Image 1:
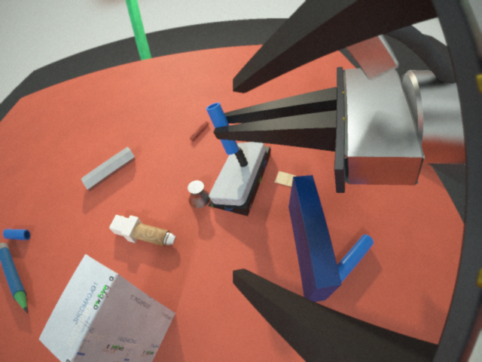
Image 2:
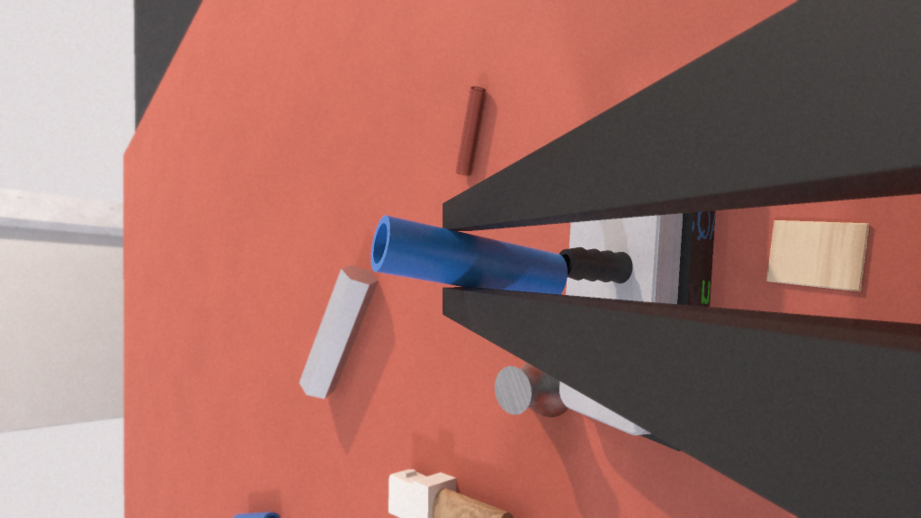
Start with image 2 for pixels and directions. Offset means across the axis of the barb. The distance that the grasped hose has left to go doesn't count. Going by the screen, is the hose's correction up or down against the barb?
The correction is up on the screen.
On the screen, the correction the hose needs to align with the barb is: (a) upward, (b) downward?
(a) upward
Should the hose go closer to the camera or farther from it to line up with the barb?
Closer
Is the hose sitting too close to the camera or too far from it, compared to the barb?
Too far
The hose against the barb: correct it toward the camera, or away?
toward the camera
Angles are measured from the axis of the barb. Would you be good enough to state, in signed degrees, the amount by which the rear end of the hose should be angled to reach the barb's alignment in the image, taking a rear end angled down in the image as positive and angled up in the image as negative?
+6°
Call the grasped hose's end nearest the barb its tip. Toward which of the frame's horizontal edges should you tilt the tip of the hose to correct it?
Toward the top edge
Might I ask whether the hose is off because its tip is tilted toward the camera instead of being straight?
Yes
